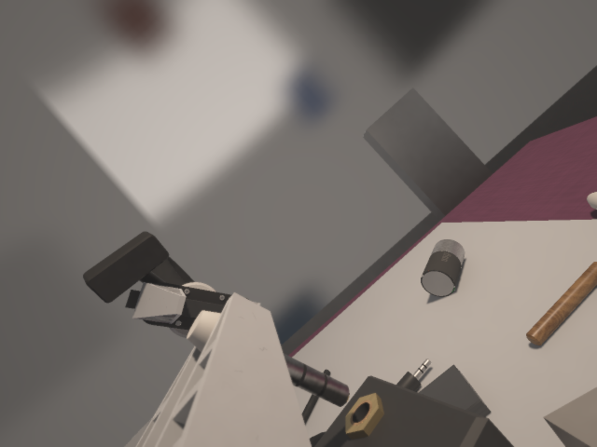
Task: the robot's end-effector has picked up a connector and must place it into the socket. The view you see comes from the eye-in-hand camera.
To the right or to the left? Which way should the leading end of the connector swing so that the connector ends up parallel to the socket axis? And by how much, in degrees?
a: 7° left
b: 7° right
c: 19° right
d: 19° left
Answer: d
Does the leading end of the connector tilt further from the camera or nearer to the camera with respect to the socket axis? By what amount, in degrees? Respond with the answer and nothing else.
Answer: further, 13°
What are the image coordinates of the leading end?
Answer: (344, 396)
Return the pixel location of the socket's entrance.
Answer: (361, 412)
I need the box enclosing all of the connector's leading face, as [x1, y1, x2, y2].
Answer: [340, 388, 349, 404]
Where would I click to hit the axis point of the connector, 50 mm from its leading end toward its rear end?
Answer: (195, 324)
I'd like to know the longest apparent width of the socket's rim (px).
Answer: 24 px
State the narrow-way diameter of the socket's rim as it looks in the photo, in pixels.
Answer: 12 px
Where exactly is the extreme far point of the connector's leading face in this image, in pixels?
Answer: (341, 393)
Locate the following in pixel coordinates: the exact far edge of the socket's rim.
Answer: (357, 408)
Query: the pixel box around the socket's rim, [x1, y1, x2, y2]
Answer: [352, 402, 370, 423]
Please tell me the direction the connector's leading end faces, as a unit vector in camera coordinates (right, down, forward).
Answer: [0.81, 0.52, 0.26]
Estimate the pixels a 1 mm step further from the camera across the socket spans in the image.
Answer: 1.7
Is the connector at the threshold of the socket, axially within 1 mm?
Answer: no
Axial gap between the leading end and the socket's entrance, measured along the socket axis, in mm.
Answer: 7.2 mm
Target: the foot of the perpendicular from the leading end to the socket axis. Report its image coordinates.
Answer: (345, 394)
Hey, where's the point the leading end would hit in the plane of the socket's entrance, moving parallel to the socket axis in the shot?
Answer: (360, 414)
